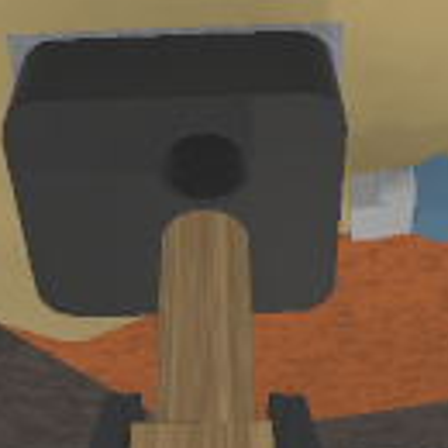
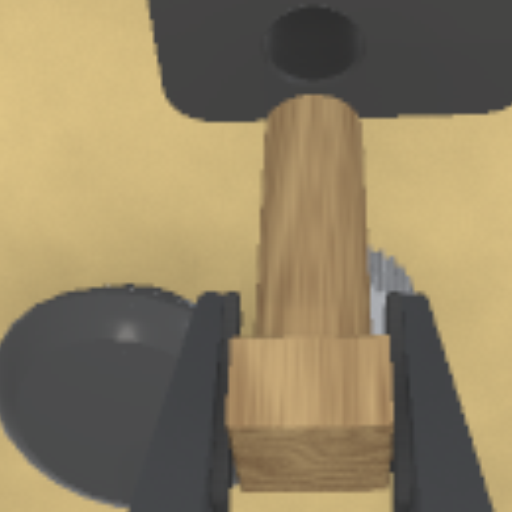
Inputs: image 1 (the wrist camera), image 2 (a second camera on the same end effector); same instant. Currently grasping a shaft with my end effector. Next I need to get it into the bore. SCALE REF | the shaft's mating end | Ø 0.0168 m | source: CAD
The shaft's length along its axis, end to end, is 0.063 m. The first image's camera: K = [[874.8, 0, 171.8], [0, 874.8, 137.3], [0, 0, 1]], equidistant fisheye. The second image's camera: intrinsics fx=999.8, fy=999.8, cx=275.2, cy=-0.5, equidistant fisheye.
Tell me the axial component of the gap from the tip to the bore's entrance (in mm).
22.4
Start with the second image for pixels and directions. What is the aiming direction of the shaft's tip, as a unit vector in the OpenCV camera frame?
[0.03, -0.60, 0.80]
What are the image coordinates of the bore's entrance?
[313, 47]
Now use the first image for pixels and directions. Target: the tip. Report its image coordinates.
[205, 242]
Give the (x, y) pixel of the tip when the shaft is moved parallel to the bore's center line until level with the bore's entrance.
[204, 169]
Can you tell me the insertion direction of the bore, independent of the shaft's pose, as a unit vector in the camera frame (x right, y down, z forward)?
[0.03, -0.60, 0.80]
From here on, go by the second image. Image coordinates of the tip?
[313, 130]
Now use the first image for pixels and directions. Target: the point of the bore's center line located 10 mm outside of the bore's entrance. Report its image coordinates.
[205, 200]
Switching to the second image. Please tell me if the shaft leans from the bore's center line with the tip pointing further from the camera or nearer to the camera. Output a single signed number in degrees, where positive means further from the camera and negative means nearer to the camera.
0
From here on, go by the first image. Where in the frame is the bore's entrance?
[204, 169]
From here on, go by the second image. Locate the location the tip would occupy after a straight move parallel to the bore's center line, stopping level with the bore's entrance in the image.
[313, 47]
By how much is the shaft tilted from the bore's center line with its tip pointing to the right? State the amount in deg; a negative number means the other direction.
0
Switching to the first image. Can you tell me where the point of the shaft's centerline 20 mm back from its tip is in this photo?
[204, 319]
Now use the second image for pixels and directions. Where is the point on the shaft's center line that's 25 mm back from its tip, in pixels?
[313, 243]
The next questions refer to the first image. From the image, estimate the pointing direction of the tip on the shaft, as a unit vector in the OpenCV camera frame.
[0.03, -0.60, 0.80]
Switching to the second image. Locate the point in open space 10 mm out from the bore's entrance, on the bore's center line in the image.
[313, 82]
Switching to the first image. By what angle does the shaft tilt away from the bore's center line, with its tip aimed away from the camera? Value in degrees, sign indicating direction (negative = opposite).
0
